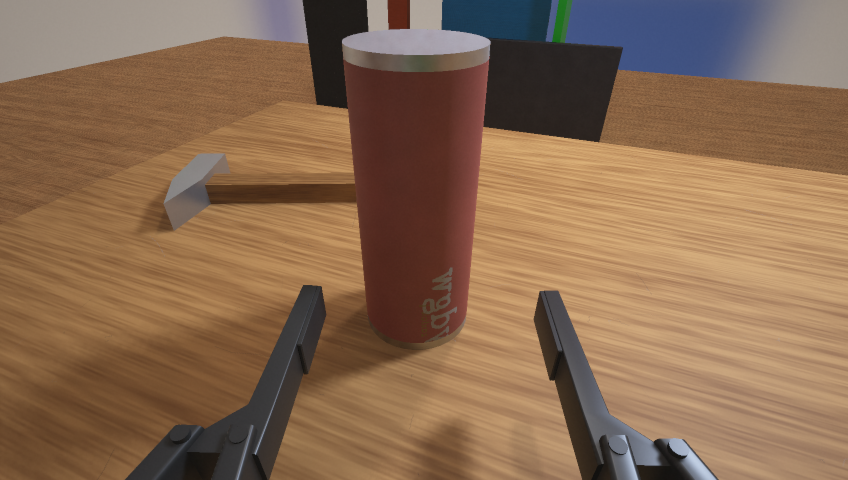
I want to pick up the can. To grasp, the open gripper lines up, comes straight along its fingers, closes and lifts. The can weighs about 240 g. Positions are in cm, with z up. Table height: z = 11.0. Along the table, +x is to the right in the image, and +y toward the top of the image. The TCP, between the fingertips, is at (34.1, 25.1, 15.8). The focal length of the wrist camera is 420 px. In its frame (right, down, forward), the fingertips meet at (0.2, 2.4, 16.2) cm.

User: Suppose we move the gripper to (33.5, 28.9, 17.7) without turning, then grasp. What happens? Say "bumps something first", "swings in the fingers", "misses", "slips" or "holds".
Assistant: holds

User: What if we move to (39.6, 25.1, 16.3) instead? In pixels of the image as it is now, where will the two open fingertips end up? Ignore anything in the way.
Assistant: (467, 292) and (684, 297)

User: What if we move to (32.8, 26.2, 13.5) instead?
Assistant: (306, 322) and (492, 326)

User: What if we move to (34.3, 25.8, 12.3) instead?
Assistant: (342, 347) and (525, 352)

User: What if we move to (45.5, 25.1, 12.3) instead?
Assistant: (595, 362) and (785, 366)

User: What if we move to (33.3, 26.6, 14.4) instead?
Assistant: (318, 299) and (506, 304)

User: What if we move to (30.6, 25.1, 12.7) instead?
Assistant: (252, 353) and (442, 358)

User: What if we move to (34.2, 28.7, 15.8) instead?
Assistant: (342, 247) and (521, 250)

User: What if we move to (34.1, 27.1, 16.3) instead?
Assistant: (332, 259) and (527, 263)
